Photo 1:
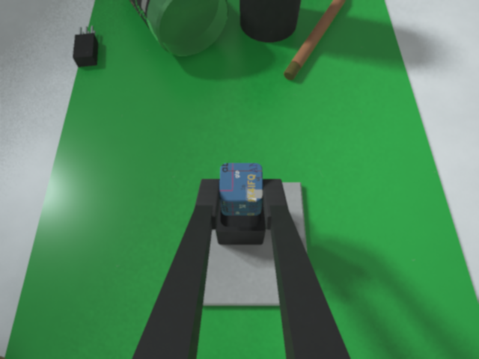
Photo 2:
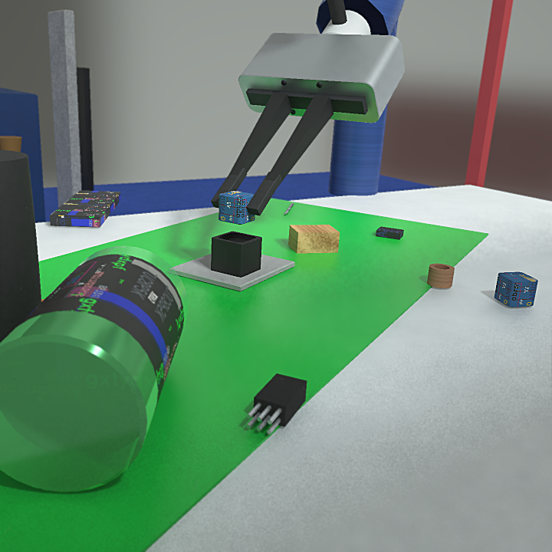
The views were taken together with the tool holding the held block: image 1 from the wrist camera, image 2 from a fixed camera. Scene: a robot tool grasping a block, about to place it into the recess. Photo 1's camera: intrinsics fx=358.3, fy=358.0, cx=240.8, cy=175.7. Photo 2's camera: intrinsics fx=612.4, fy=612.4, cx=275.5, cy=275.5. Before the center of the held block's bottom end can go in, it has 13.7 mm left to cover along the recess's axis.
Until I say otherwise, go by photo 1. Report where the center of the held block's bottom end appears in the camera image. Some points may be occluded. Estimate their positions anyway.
x=241, y=197
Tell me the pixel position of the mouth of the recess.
x=240, y=207
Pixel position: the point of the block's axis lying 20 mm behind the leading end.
x=241, y=181
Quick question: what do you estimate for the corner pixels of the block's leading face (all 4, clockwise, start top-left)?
x=223, y=180, x=259, y=180, x=260, y=214, x=222, y=214
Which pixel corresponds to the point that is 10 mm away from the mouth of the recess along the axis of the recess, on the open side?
x=240, y=201
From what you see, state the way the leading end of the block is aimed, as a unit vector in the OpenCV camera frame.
[0.00, 0.46, 0.89]
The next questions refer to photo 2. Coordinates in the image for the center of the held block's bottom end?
x=236, y=220
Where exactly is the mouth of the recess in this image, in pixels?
x=237, y=237
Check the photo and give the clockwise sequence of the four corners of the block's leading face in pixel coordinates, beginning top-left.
x=217, y=220, x=233, y=216, x=255, y=220, x=240, y=224
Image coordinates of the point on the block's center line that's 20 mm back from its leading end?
x=237, y=194
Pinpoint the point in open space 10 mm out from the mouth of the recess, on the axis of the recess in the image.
x=237, y=224
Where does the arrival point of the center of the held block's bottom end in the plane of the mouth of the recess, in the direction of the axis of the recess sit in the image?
x=236, y=237
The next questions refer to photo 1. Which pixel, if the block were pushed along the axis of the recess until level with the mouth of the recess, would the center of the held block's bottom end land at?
x=241, y=206
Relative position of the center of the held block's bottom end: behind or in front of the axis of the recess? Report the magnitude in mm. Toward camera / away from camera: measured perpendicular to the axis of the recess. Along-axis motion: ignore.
behind, 0.7 mm
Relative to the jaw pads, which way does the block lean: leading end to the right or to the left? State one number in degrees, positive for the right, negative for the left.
0
